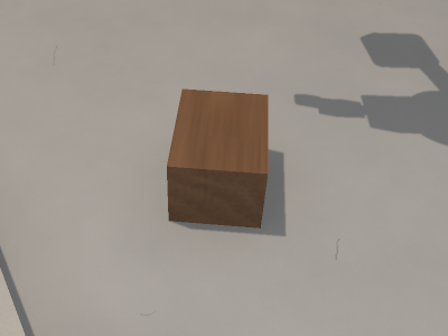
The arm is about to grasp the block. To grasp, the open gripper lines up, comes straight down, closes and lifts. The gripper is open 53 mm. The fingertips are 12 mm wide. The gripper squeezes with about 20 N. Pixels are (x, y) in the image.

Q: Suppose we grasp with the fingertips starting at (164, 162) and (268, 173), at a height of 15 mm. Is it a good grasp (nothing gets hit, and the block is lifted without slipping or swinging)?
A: Yes.
